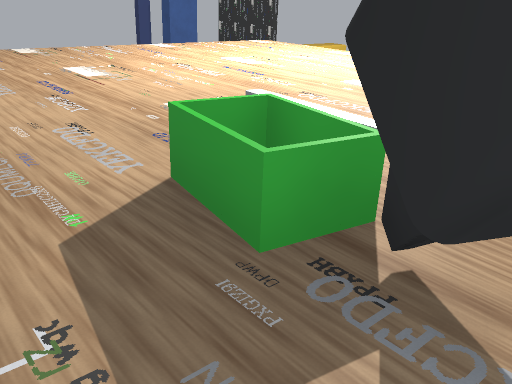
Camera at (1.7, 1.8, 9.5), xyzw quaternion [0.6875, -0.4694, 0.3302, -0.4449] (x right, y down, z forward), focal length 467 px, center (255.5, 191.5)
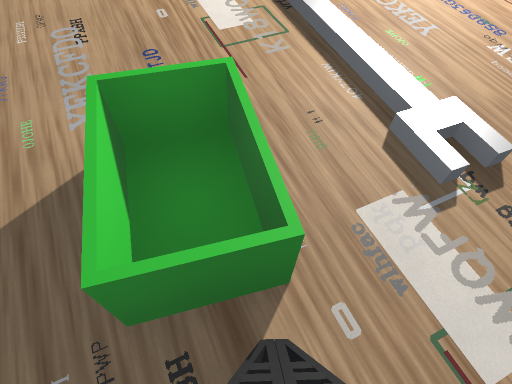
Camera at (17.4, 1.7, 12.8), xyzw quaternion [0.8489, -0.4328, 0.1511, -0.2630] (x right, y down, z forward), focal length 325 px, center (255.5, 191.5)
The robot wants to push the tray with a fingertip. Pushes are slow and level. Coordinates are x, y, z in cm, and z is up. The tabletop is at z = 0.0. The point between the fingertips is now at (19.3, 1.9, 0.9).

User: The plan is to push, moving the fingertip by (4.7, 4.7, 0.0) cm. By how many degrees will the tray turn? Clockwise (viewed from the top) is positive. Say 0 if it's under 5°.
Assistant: -25

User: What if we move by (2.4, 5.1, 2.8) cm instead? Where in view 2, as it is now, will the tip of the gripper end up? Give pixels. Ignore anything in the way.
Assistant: (195, 188)

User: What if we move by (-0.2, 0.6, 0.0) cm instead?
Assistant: (256, 352)
